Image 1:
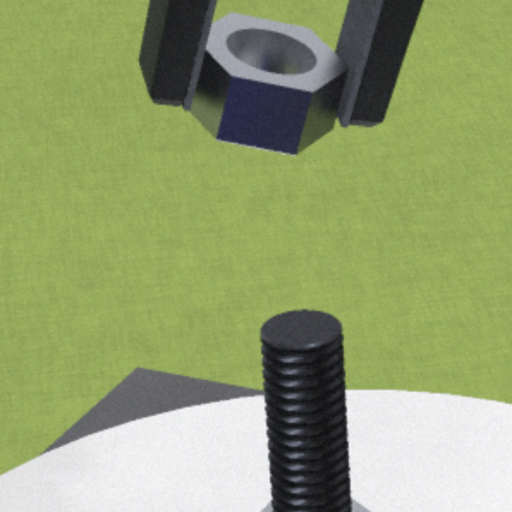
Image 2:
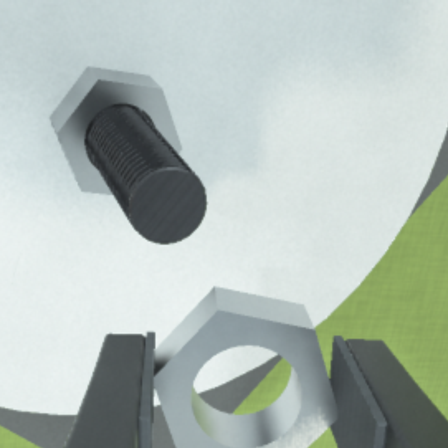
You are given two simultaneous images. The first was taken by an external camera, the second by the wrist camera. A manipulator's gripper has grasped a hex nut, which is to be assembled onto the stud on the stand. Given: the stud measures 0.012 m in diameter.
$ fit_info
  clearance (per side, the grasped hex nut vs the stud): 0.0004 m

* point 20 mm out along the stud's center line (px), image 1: [293, 196]
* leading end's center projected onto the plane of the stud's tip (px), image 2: [182, 277]
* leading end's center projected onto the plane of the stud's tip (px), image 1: [266, 296]
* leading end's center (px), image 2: [240, 367]

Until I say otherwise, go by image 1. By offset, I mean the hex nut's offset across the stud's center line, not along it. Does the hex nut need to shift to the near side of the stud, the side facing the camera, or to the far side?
near

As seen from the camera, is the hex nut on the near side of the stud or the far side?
far
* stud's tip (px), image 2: [168, 207]
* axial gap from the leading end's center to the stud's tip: 28 mm
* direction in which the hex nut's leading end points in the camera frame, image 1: [-0.25, 0.84, 0.49]
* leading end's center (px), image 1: [255, 115]

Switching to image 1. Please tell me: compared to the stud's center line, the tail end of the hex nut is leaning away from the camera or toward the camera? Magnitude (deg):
6° toward

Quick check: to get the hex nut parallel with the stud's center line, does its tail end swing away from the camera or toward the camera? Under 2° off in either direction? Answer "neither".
away
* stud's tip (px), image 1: [301, 327]

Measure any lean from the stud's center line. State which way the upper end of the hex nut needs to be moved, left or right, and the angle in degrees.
Left, 16 degrees
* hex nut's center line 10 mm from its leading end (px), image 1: [271, 52]
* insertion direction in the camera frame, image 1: [0.04, 0.90, 0.43]

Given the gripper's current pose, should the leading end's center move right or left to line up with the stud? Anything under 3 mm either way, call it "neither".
right
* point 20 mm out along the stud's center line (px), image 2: [208, 261]
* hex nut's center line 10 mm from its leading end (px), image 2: [246, 397]

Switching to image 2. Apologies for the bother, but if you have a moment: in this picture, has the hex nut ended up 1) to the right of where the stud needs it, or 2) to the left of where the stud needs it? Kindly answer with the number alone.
1

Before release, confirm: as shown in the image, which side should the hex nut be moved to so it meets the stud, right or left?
Left

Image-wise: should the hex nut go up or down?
Up

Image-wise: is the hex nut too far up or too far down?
Too far down

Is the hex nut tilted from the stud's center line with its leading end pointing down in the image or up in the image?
down

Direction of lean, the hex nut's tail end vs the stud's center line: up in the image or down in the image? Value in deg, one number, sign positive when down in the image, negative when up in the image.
-10
